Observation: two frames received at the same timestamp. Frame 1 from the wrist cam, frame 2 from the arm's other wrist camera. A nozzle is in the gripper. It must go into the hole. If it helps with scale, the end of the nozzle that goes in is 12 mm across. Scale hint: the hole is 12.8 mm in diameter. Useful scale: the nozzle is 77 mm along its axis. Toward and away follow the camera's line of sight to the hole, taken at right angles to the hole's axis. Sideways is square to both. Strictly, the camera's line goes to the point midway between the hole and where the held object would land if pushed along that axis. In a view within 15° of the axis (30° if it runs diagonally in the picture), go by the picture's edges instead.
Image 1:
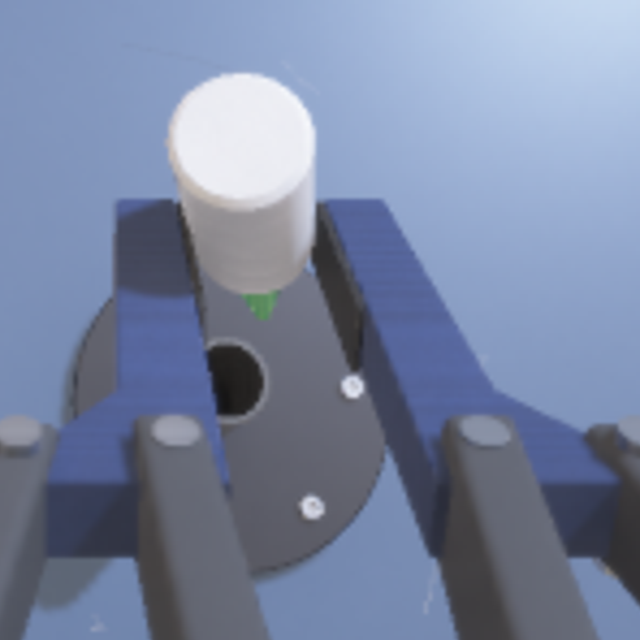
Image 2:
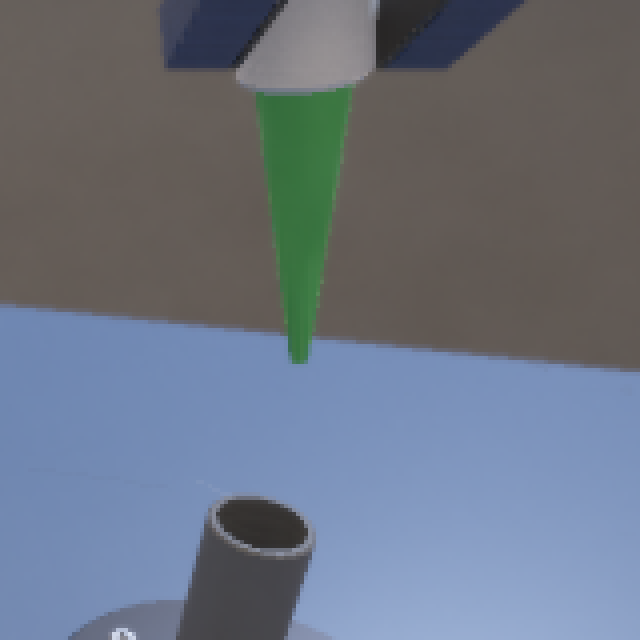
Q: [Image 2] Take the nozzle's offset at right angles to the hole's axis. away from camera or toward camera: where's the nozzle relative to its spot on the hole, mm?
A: away from camera, 8 mm

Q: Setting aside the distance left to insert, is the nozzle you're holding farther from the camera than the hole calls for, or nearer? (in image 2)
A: Farther

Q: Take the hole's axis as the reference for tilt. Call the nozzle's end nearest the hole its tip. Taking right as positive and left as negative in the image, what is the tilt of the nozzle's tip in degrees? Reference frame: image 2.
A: 12.0°

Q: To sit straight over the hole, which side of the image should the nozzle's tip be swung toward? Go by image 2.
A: Left
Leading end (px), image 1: (262, 313)
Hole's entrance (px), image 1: (227, 380)
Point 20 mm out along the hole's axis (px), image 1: (244, 365)
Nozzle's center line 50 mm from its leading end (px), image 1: (249, 214)
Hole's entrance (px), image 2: (261, 523)
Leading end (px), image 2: (299, 360)
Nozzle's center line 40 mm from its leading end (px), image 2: (303, 81)
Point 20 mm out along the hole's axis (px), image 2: (294, 408)
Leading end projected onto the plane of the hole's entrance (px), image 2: (262, 491)
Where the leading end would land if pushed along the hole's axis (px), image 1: (241, 334)

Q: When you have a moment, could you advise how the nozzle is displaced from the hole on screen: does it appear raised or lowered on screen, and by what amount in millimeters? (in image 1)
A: Raised, 8 mm

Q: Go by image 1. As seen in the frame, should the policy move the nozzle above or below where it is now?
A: Below
